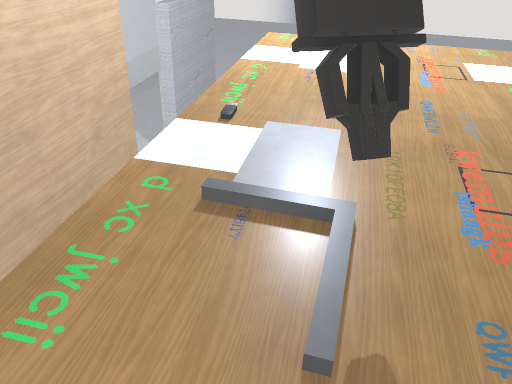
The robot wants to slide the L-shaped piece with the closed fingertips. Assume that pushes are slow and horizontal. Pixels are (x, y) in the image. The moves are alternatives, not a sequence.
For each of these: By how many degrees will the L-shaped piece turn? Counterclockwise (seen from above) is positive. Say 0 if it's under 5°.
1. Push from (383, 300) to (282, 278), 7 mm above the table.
-30
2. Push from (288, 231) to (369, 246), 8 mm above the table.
0
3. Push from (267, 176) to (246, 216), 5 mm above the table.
20
